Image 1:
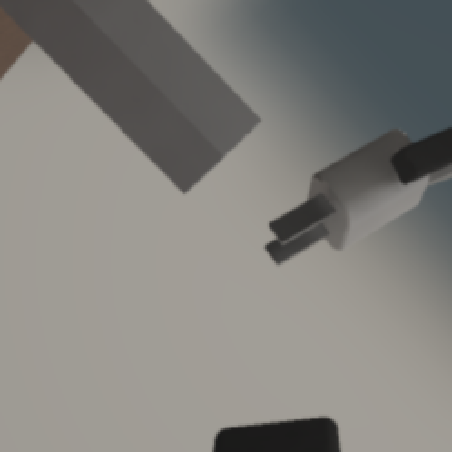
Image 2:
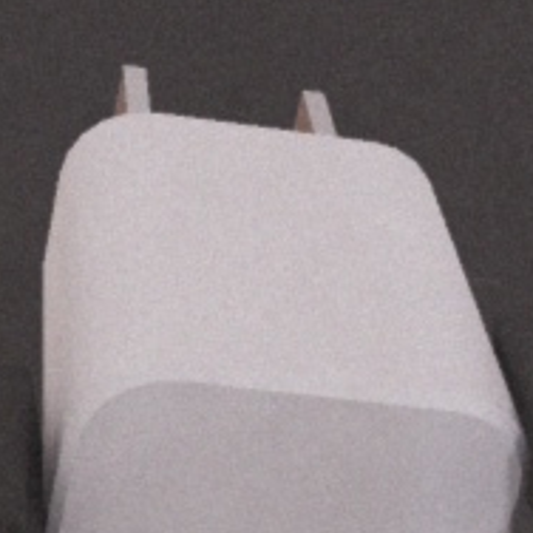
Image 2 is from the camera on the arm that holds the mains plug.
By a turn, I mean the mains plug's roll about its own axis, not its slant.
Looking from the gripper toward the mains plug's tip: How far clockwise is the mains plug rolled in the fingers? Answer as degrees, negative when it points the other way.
15.8

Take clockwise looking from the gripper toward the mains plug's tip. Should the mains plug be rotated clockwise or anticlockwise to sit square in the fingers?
anticlockwise
